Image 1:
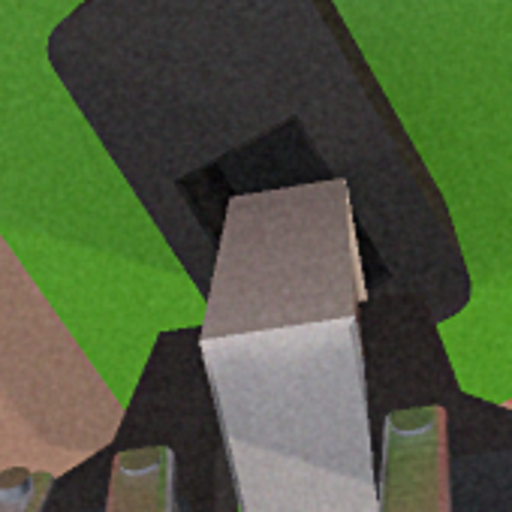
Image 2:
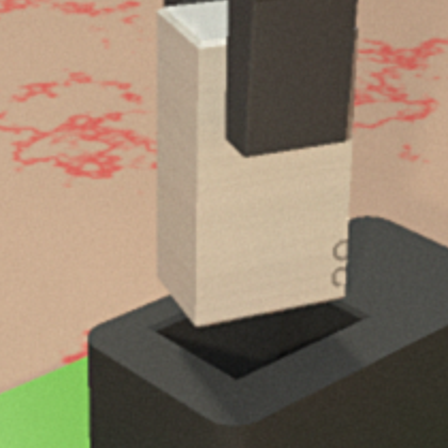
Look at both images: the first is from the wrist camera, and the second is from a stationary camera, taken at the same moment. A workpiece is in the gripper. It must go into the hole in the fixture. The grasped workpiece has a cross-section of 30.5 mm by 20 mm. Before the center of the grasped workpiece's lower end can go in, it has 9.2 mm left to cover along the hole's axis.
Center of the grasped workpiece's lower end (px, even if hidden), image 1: (303, 266)
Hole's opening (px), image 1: (284, 230)
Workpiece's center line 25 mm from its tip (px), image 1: (301, 329)
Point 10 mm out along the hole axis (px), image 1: (282, 251)
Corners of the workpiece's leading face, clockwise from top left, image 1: (236, 199), (340, 182), (367, 330), (268, 345)
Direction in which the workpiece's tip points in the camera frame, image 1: [0.04, -0.35, 0.94]
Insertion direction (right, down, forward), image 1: [0.04, -0.35, 0.94]
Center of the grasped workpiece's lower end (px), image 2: (250, 290)
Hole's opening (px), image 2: (260, 321)
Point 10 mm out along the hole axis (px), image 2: (261, 276)
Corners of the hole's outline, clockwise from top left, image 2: (154, 327), (281, 272), (364, 315), (236, 376)
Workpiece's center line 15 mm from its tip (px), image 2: (251, 220)
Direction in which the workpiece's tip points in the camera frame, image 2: [-0.04, 0.91, 0.41]
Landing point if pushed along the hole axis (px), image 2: (249, 332)
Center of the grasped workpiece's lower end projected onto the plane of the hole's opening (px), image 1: (304, 246)
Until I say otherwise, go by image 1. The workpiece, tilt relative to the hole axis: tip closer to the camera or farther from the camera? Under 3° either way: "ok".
ok
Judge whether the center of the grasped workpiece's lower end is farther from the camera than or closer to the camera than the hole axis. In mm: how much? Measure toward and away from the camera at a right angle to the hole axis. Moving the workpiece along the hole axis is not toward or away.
3.0 mm farther
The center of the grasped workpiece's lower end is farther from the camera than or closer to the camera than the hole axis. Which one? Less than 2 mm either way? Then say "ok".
Farther
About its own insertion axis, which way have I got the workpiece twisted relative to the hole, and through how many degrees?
Clockwise, through 19 degrees.
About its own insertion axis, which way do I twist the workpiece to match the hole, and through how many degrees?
Counterclockwise, through 19 degrees.
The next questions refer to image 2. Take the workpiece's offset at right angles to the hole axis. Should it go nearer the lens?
No
